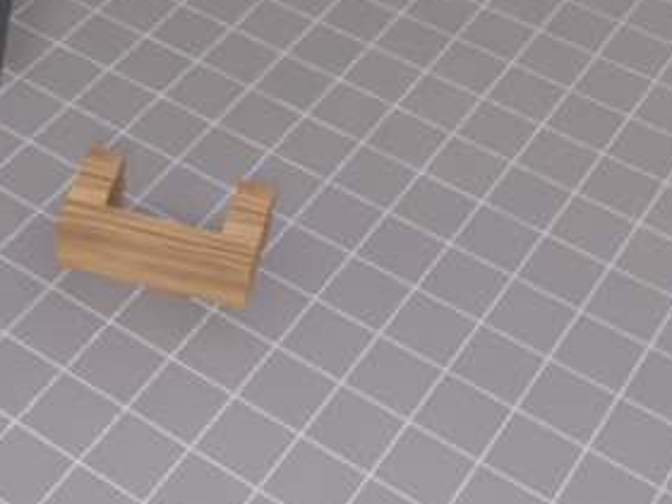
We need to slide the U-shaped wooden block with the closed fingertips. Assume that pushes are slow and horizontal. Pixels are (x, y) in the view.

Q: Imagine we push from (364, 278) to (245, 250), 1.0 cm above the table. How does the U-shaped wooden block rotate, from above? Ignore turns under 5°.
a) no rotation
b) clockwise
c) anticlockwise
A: a
